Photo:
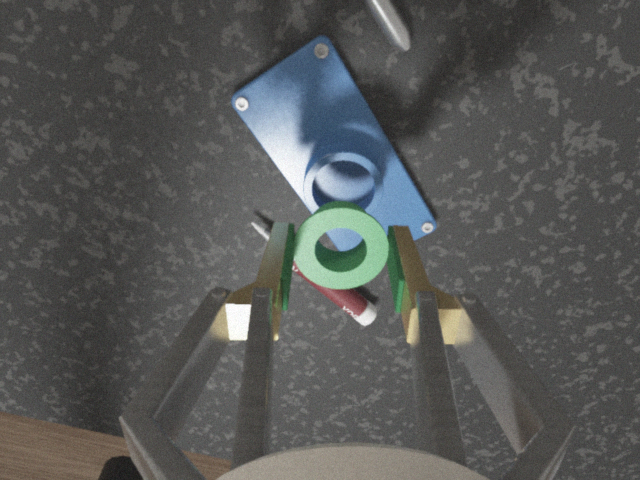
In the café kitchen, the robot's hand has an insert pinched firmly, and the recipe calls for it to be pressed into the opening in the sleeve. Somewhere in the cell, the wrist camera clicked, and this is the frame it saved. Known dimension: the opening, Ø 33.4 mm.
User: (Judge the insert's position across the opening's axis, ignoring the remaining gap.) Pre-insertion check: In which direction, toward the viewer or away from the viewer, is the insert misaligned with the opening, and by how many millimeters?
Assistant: Away from the viewer, 5.7 mm
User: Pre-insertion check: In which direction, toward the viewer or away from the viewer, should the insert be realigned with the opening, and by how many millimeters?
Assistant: Toward the viewer, 5.7 mm
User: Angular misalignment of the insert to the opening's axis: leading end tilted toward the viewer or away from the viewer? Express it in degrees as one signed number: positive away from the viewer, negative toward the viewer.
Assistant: 2
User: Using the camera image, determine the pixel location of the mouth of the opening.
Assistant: [343, 189]
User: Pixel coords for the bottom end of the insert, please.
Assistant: [340, 230]
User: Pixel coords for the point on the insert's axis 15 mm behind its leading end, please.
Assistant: [340, 247]
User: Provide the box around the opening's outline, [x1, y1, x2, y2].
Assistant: [311, 160, 375, 217]
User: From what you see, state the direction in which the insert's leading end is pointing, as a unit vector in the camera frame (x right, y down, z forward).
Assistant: [0.01, -0.51, 0.86]
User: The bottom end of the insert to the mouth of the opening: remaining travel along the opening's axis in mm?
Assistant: 31.1 mm
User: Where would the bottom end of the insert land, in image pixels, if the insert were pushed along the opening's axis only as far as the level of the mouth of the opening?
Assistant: [339, 199]
